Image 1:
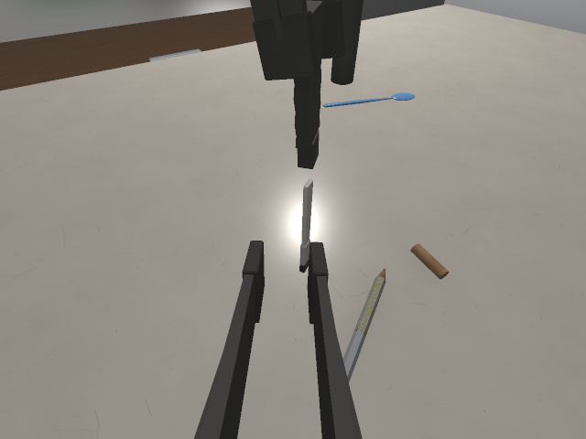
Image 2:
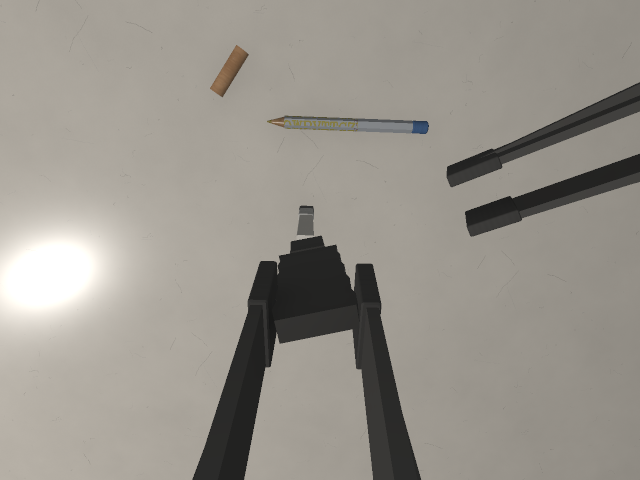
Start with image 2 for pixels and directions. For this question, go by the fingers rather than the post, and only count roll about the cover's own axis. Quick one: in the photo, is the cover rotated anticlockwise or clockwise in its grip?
It's rotated anticlockwise in its grip.
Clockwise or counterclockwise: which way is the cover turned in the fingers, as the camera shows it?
counterclockwise
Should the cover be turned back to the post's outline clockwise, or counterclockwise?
clockwise
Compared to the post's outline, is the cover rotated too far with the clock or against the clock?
against
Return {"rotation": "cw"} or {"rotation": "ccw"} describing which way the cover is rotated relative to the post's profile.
{"rotation": "ccw"}
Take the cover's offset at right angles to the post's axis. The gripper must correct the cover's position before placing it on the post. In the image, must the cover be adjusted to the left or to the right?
To the left
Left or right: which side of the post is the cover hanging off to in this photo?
right
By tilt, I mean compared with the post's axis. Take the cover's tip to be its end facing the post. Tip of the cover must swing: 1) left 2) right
2
